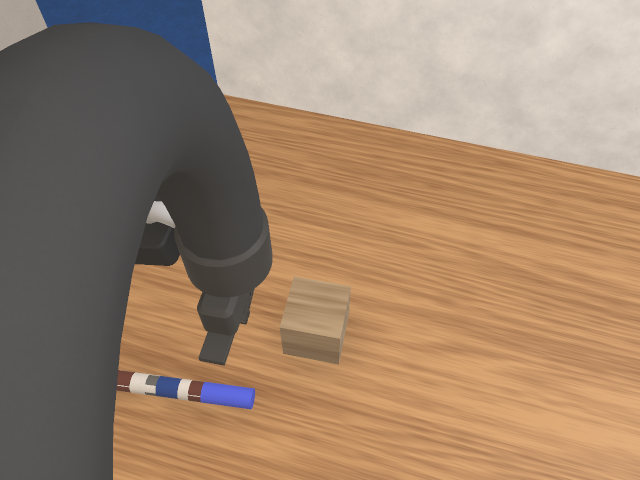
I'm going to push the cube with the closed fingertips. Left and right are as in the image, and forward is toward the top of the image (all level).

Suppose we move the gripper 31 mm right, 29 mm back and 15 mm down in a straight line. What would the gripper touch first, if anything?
The cube
